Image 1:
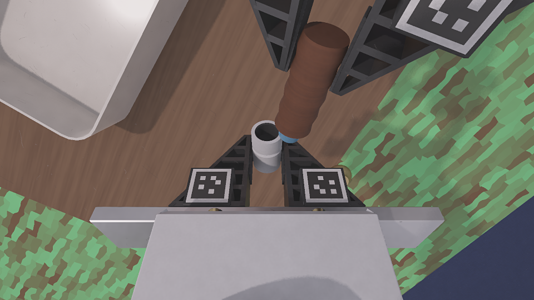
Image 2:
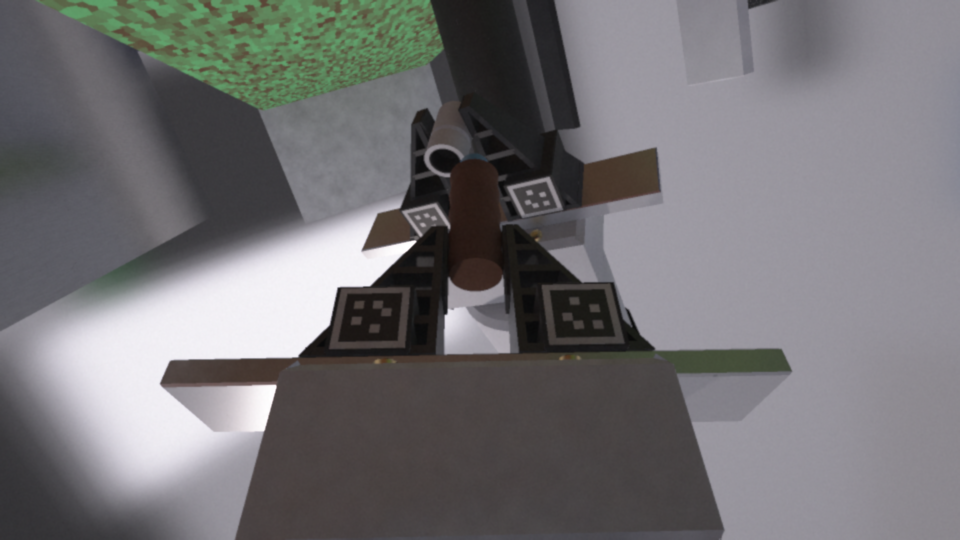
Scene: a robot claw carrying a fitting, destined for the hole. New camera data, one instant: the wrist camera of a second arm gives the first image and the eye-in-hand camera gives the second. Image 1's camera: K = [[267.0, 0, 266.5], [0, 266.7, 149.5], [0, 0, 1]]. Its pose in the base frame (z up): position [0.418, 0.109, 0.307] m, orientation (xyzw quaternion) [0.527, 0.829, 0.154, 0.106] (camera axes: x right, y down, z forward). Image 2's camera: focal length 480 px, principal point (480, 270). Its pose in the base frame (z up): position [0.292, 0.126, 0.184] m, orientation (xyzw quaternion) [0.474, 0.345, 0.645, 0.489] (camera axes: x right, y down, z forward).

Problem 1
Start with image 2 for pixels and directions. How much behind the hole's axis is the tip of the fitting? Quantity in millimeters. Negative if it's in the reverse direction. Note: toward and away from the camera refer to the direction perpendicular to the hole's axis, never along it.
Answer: -3

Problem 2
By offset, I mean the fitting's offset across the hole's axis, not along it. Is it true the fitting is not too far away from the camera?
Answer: Yes

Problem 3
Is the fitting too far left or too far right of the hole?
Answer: right

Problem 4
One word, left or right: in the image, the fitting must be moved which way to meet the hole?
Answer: left

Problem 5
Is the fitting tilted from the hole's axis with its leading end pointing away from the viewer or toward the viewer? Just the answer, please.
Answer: away

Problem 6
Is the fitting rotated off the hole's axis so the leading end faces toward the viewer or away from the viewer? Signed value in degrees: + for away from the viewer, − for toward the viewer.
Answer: 6
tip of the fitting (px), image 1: (288, 135)
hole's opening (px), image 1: (267, 131)
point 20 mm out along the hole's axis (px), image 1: (267, 95)
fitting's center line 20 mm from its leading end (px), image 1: (302, 99)
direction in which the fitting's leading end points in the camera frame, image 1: [-0.18, 0.59, 0.78]
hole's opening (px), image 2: (445, 161)
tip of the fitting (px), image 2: (473, 164)
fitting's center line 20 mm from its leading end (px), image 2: (474, 207)
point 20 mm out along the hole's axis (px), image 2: (432, 206)
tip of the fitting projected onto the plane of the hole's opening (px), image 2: (474, 161)
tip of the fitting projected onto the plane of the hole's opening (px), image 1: (288, 137)
